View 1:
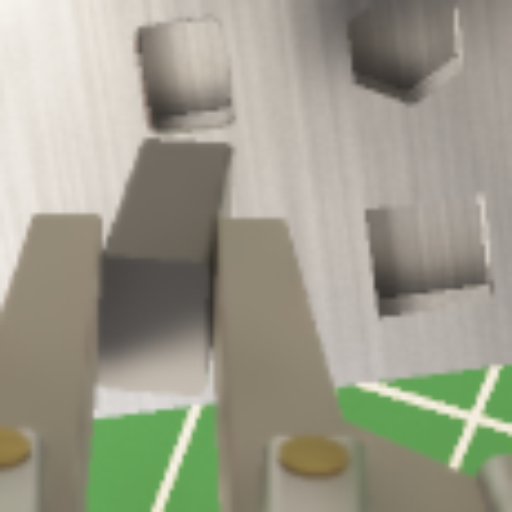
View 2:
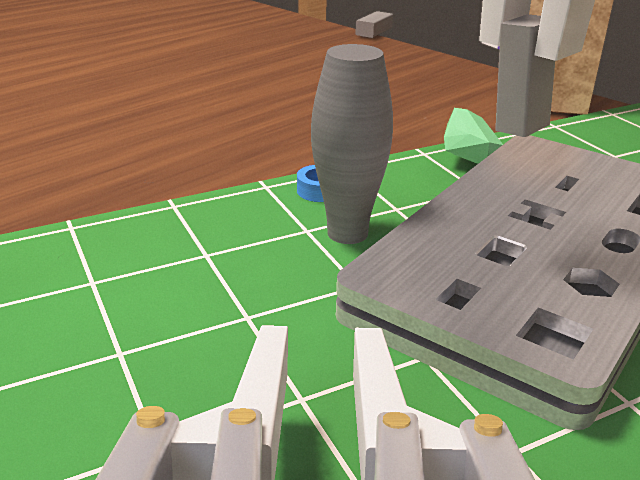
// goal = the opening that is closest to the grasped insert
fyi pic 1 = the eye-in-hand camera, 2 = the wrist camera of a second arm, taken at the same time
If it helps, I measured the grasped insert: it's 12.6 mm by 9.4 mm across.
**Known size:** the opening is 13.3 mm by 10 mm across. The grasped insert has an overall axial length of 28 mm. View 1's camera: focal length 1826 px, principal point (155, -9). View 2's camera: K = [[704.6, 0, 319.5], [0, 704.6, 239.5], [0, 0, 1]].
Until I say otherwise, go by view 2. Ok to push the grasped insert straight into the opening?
Not yet. Swing the grasped insert's back end 6° right and 2° to the near side, pivoting on its leading end. Twist it 10° counterclockwise, as seen from its back end. Then push it straight in.
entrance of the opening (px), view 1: (184, 76)
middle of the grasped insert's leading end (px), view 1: (185, 199)
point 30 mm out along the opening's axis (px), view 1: (186, 167)
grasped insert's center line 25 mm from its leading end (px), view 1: (156, 312)
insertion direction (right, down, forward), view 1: [0.01, -0.27, 0.96]
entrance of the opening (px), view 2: (501, 250)
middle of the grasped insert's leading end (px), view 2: (522, 127)
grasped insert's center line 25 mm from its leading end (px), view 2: (529, 31)
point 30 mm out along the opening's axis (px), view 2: (517, 157)
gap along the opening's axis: 38.7 mm
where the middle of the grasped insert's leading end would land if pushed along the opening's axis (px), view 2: (501, 250)
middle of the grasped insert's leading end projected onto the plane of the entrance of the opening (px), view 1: (183, 76)
